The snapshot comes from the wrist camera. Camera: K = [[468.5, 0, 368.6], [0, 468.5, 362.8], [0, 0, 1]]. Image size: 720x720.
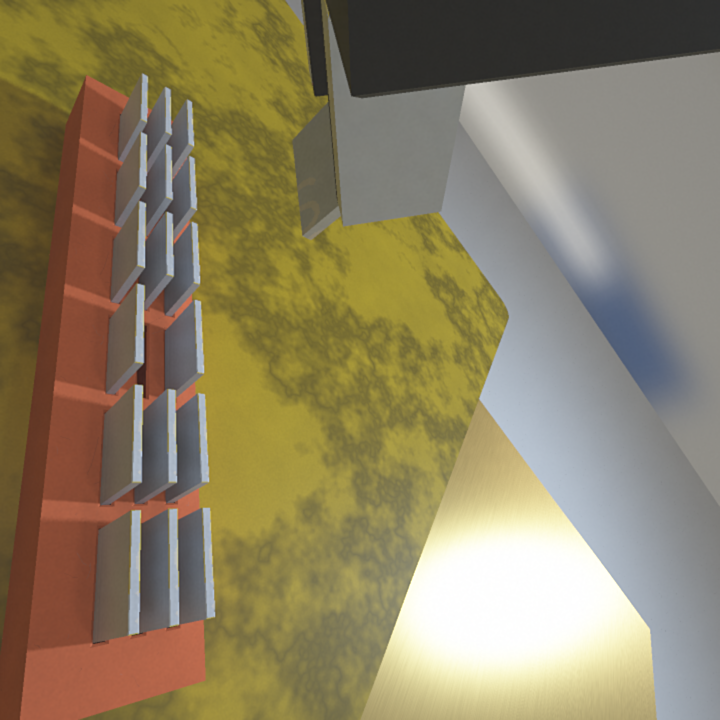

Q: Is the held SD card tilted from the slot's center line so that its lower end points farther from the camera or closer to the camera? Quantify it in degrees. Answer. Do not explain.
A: farther, 3°

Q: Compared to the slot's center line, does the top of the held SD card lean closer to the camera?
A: yes

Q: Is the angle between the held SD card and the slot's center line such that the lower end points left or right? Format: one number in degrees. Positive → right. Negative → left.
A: -3

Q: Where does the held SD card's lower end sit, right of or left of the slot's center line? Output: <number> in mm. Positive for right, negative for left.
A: -0.1

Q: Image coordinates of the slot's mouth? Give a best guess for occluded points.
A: [142, 359]

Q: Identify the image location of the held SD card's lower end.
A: [300, 188]

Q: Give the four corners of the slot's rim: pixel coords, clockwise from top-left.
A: [139, 322], [147, 324], [146, 397], [137, 396]

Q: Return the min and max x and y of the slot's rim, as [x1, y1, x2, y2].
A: [137, 322, 147, 397]

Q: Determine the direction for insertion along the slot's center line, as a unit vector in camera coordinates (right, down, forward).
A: [-0.68, 0.42, 0.59]

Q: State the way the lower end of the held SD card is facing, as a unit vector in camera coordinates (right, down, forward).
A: [-0.71, 0.35, 0.61]

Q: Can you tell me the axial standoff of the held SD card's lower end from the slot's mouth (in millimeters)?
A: 78.4 mm

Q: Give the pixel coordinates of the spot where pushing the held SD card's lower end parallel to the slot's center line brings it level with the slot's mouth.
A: [142, 359]

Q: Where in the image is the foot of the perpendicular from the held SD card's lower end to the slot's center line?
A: [301, 188]
